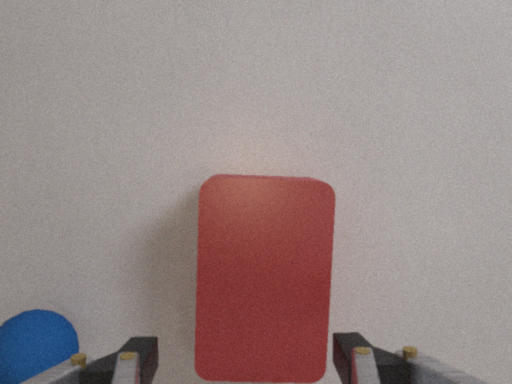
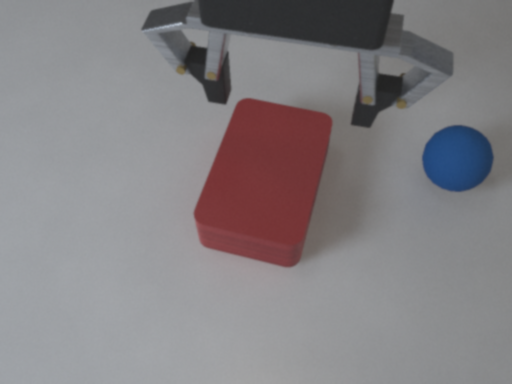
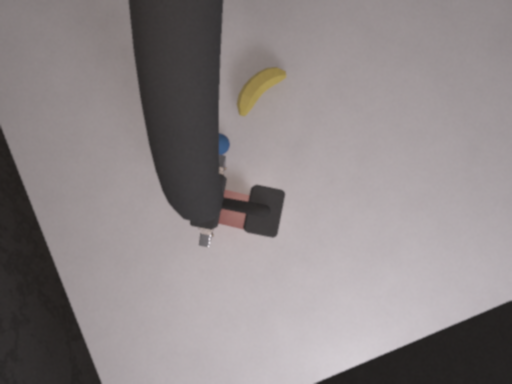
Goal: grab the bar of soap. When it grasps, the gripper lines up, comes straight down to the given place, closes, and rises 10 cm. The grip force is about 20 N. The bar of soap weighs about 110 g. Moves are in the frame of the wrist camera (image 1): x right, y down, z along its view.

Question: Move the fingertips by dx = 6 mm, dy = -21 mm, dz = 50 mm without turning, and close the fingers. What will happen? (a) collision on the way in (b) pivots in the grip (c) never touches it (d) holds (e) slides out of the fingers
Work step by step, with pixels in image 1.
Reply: Open fingertips: (193, 269) and (327, 266)
Their height above the table: 7 mm
Way in: clear.
The fingers overlap it by 19 mm from their tips.
Width at the pads: 57 mm
Once gripped, the pads press on it head-on.
Weight: about 110 g
Center of mass: (262, 274), 1 mm horizontally from the middle of where it's gripped
The pads can hold that.
Answer: d

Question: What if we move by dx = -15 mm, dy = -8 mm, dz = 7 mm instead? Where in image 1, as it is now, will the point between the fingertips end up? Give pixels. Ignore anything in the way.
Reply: (207, 321)

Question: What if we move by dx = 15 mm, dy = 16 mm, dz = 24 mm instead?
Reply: (284, 366)
